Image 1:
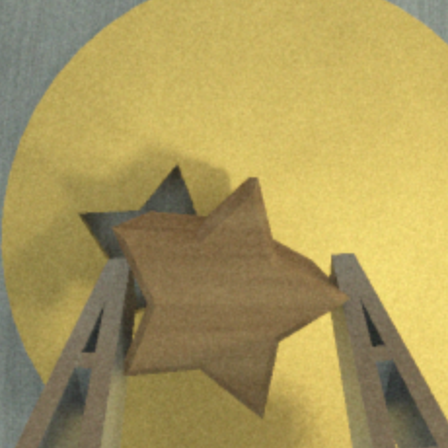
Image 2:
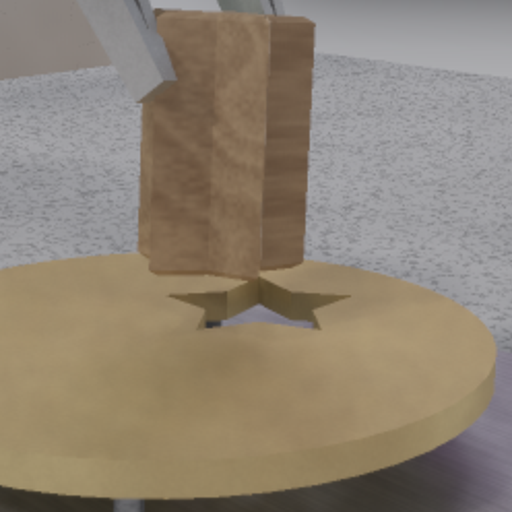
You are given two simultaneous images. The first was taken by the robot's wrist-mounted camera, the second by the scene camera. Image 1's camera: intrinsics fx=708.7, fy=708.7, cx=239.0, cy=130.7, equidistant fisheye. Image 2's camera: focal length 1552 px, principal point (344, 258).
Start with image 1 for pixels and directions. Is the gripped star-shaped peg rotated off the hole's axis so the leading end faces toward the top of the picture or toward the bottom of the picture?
Up

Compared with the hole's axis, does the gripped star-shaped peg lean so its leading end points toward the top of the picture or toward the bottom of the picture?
Up

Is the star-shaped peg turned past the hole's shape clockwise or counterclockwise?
clockwise

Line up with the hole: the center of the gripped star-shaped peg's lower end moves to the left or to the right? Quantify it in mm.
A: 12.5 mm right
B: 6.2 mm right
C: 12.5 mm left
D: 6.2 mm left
C
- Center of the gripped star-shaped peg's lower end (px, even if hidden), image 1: (223, 261)
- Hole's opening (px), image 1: (162, 257)
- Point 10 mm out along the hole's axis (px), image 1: (162, 260)
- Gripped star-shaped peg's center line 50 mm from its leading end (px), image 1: (219, 303)
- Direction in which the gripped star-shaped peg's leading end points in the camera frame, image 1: [-0.01, 0.07, 1.00]
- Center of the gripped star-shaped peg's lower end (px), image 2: (215, 267)
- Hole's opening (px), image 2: (259, 304)
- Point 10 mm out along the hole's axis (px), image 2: (259, 258)
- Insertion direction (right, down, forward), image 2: [-0.02, 0.96, 0.27]
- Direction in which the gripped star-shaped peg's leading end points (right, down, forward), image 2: [-0.05, 0.98, 0.17]
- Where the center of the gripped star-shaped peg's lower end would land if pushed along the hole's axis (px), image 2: (215, 317)
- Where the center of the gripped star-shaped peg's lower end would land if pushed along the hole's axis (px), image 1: (219, 257)

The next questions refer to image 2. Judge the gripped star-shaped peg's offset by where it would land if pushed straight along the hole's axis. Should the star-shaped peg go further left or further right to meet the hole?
right

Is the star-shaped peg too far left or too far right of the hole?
left
